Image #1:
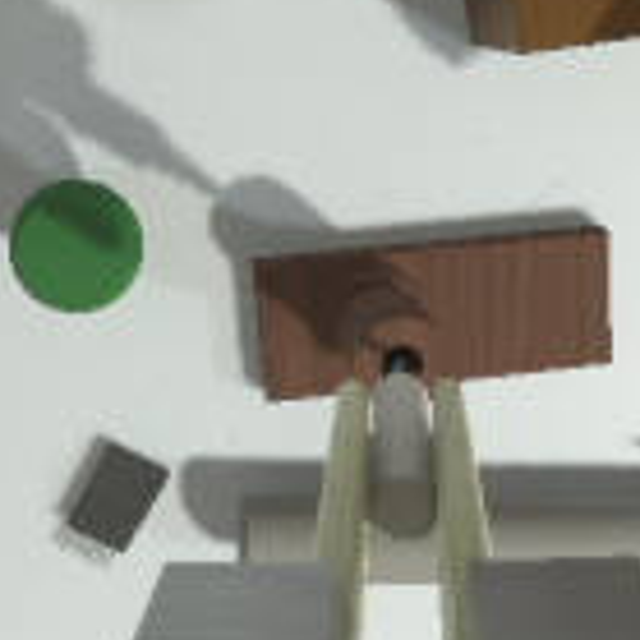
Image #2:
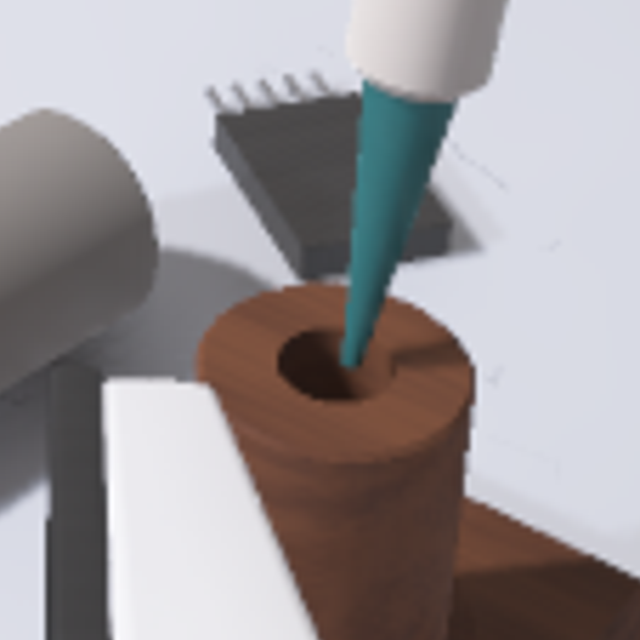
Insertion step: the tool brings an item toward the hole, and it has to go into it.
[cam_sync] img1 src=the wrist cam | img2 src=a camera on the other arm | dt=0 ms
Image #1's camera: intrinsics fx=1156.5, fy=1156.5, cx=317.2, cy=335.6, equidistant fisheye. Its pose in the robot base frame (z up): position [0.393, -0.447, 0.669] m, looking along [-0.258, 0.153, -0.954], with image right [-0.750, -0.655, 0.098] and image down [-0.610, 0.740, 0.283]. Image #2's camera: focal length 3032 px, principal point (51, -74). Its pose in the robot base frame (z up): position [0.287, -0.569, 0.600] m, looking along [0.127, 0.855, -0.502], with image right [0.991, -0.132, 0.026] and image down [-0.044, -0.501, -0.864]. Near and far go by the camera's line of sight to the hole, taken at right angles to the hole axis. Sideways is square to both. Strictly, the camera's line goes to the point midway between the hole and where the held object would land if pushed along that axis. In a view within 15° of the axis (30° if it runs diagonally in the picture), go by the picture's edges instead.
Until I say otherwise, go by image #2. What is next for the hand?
Swing the item's tail end 6.0° left and 7.1° to the near side, pivoting on its tip. Move the item 1.0 mm left. Then push it straight in.
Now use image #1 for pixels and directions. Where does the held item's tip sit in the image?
(399, 361)
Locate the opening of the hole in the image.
(402, 365)
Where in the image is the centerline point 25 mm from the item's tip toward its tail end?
(400, 408)
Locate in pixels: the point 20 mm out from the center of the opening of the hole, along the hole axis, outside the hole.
(423, 404)
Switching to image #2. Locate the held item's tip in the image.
(351, 363)
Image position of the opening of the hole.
(336, 364)
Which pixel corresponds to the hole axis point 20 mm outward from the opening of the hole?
(361, 96)
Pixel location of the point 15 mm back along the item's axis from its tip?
(397, 152)
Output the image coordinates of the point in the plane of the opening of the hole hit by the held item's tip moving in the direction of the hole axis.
(351, 366)
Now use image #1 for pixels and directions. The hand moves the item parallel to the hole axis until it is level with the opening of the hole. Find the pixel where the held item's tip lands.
(399, 361)
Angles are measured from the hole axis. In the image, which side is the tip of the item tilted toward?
Right
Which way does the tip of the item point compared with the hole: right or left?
Right
